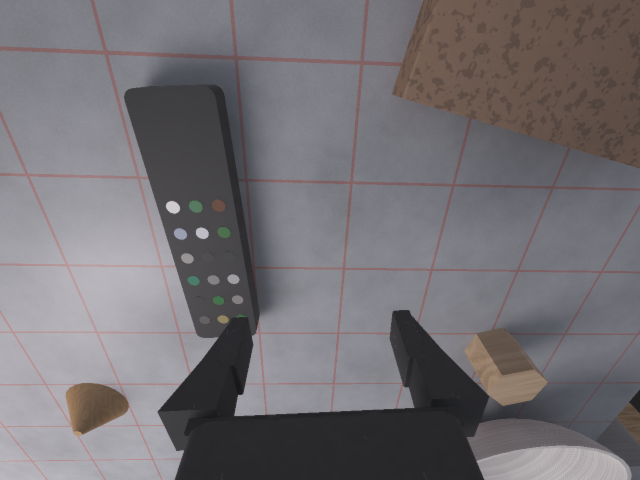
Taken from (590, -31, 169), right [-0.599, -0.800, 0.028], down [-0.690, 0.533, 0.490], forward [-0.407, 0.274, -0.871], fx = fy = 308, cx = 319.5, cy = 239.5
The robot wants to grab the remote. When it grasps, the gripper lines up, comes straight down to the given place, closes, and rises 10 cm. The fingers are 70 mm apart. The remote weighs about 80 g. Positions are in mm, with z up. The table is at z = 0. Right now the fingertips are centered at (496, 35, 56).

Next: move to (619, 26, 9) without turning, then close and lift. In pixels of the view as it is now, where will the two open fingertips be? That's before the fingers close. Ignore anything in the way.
(98, 96) and (249, 90)

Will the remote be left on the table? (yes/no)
no
